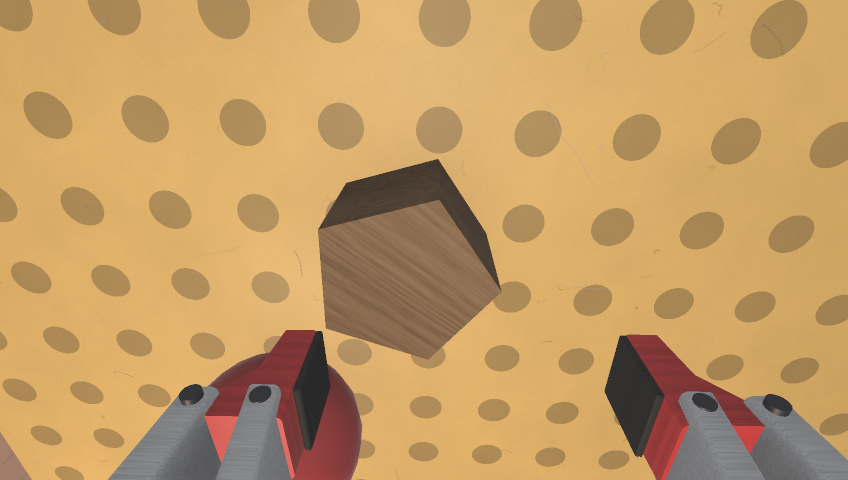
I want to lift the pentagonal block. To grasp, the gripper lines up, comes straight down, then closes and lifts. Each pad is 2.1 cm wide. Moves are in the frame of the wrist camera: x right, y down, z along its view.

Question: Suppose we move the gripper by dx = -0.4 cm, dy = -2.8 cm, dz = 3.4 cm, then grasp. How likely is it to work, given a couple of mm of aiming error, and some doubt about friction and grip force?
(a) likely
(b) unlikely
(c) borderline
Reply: c
